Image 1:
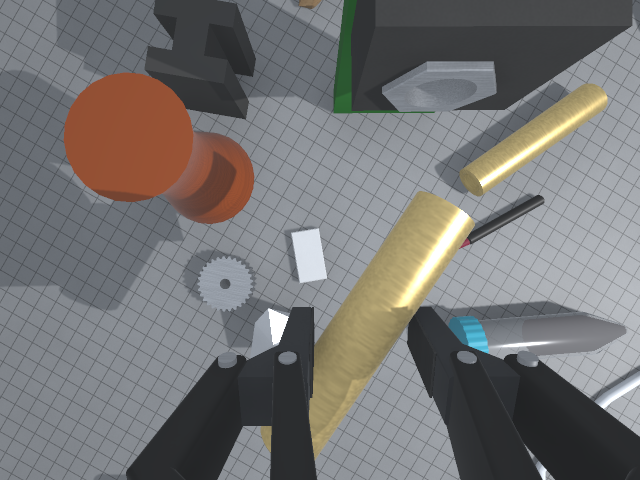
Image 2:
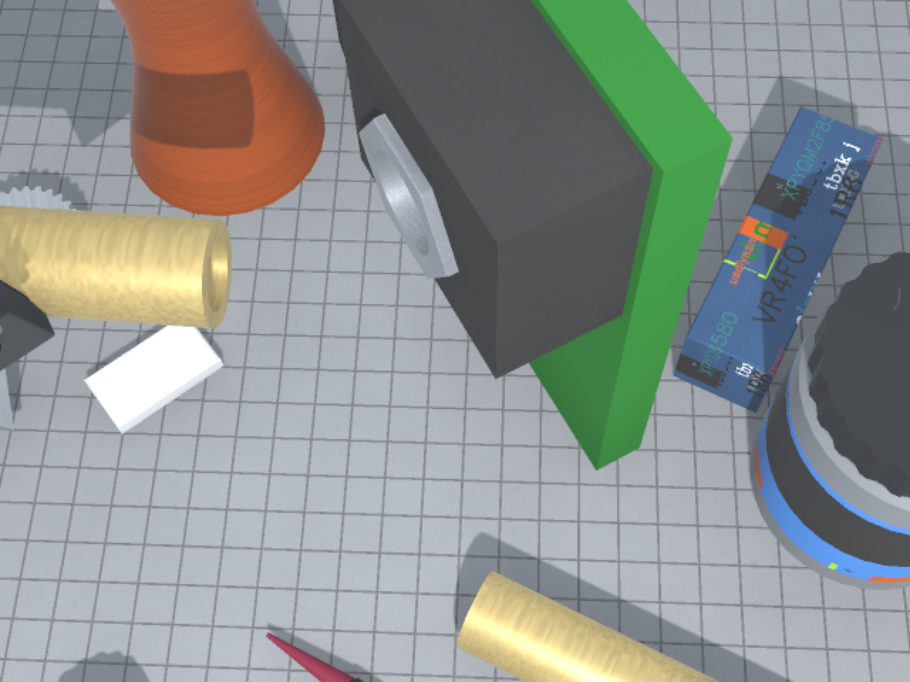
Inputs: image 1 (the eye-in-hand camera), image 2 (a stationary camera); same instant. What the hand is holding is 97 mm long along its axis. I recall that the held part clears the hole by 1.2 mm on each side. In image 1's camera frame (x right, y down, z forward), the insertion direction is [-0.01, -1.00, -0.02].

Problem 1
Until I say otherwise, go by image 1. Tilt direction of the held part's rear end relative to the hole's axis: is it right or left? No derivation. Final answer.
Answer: Left
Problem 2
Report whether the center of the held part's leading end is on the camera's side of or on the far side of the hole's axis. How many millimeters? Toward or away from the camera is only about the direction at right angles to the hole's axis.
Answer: Camera's side, 4.9 mm
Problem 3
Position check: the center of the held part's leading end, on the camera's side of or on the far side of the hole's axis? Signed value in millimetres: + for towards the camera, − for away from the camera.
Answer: 4.9
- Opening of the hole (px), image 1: (439, 94)
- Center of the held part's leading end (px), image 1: (444, 209)
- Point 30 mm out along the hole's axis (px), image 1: (439, 180)
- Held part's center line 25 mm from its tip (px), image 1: (403, 270)
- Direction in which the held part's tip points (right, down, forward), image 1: [0.55, -0.83, -0.03]
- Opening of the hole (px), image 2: (401, 202)
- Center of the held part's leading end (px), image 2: (217, 274)
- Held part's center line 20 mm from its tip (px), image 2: (118, 267)
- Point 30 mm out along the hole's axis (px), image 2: (269, 264)
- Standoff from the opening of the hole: 40.5 mm
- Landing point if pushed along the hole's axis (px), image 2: (399, 188)
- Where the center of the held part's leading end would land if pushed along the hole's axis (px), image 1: (444, 87)
